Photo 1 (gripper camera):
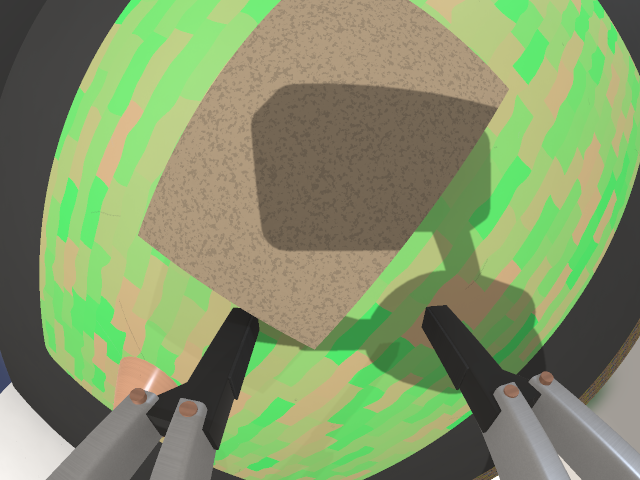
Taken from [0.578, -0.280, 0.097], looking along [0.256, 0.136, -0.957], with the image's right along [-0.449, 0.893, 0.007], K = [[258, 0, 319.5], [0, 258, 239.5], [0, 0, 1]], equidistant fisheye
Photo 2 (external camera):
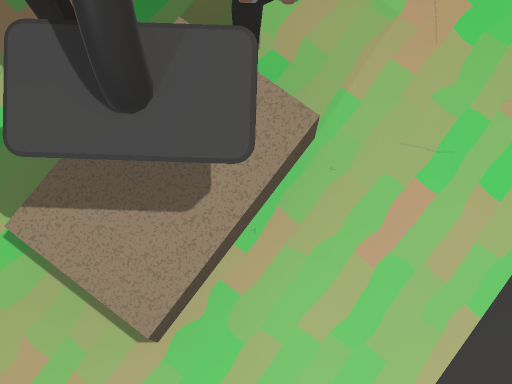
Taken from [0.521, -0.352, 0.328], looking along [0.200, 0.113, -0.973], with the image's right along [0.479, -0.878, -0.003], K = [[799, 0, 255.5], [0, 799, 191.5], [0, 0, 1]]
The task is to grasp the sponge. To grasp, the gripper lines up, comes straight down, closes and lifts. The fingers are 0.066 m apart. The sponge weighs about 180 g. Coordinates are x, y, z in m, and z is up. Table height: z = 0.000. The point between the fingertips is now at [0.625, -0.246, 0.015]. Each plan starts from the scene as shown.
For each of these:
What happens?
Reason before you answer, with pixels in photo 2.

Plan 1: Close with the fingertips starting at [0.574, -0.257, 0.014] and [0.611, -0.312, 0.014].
Open fingertips: [117, 149] and [278, 134]
Their height above the table: 0.014 m
Way in: a finger hits the sponge at [109, 150].
Answer: A finger hits the sponge on the way in.

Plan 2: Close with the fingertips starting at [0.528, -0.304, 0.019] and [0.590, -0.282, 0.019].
Open fingertips: [159, 303] and [187, 140]
Their height above the table: 0.019 m
Way in: a finger hits the sponge at [168, 304].
Answer: A finger hits the sponge on the way in.
